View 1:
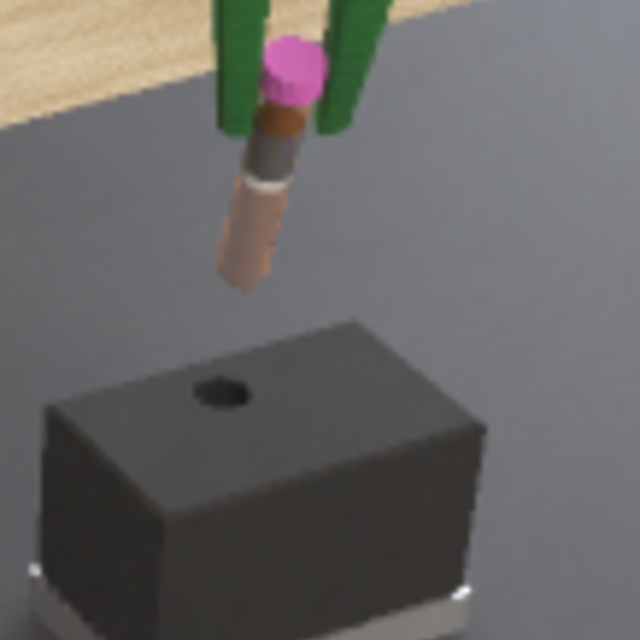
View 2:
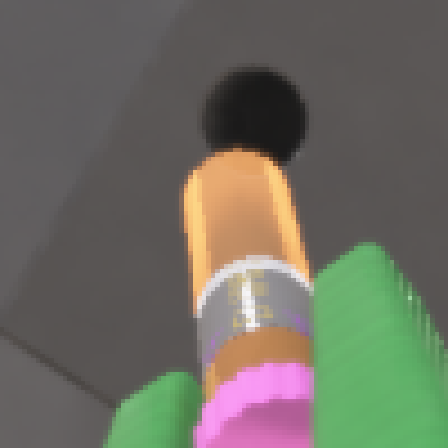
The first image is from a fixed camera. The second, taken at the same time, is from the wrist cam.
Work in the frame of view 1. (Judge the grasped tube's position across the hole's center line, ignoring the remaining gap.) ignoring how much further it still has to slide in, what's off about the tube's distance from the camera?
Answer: it's too close
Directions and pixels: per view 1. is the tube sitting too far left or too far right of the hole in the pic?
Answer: too far right
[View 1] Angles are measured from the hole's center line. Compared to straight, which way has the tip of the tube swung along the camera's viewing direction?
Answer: Away from the camera
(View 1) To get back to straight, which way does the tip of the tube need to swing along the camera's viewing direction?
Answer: Toward the camera
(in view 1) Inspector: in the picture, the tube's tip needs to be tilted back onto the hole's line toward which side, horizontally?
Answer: Right
